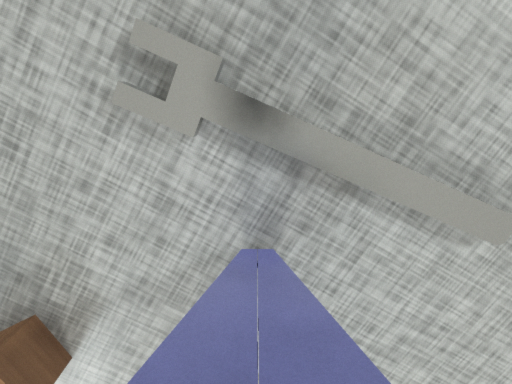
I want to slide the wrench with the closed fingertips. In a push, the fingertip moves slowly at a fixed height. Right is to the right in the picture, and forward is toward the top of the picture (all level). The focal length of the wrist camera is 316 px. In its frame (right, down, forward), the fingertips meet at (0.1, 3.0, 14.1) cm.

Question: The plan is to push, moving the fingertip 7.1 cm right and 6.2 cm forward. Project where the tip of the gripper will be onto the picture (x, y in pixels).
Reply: (438, 116)

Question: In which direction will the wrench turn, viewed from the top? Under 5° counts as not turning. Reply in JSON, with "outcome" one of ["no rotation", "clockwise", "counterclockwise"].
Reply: {"outcome": "counterclockwise"}

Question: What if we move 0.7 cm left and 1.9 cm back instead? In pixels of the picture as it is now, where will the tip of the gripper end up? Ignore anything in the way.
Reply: (242, 295)

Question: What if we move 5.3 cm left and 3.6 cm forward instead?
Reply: (128, 180)

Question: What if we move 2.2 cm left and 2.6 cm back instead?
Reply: (210, 308)
